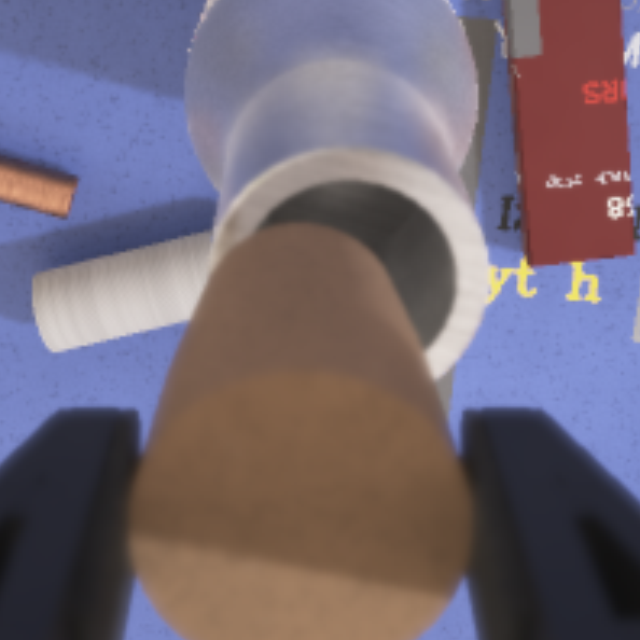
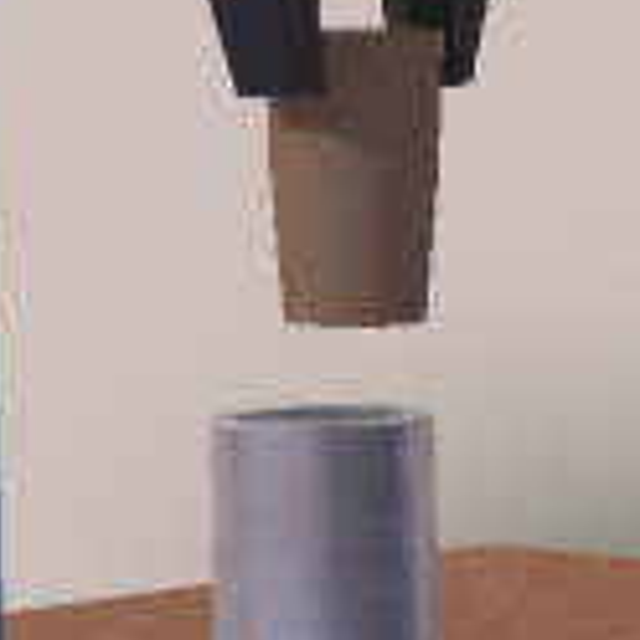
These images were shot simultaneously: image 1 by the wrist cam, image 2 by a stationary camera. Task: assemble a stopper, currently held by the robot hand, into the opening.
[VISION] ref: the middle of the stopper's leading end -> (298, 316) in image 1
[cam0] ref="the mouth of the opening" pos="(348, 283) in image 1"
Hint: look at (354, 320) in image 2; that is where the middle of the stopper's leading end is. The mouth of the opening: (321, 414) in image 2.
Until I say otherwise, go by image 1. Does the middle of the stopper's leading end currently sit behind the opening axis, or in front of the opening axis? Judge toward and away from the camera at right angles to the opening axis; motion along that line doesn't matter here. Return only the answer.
in front
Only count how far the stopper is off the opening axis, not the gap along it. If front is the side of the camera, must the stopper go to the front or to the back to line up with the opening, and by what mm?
To the back, 2 mm.
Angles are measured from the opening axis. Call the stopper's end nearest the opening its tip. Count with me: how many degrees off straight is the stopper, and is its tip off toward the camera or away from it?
2 degrees, away from the camera.
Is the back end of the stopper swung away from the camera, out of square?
No
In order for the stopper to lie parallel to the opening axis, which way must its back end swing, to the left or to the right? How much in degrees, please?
0°
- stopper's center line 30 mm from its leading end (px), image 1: (300, 474)
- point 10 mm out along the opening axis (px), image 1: (352, 323)
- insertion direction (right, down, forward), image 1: [0.00, -0.30, 0.96]
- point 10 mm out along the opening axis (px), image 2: (319, 338)
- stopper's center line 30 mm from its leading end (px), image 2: (353, 90)
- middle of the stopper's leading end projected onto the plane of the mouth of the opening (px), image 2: (357, 412)
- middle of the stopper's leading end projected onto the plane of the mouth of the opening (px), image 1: (298, 268)
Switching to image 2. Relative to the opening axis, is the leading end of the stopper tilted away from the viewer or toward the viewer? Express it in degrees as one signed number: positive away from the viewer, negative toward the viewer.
1
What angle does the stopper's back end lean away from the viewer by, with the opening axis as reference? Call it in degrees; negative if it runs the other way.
-1
